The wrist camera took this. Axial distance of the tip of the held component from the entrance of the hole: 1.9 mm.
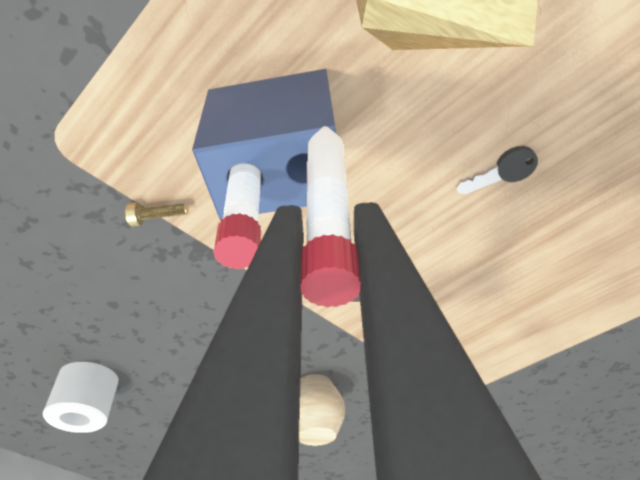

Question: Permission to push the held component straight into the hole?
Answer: Not yet. Tilt the held component's rear end 2.5° to the right, pivoting on its leading end. Shift the held component 8.0 mm to the left and 16.0 mm away from the viewer. Then slide it straight in.
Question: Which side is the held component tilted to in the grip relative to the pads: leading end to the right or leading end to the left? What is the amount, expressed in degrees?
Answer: 0.0°
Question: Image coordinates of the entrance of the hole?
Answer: (304, 169)
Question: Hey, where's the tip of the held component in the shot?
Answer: (325, 130)
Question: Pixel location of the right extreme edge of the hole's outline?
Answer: (322, 168)
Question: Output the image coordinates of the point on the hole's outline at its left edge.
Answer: (286, 171)
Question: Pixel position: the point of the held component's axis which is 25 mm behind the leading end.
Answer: (326, 175)
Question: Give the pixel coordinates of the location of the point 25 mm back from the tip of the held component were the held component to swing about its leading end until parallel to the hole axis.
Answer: (330, 174)
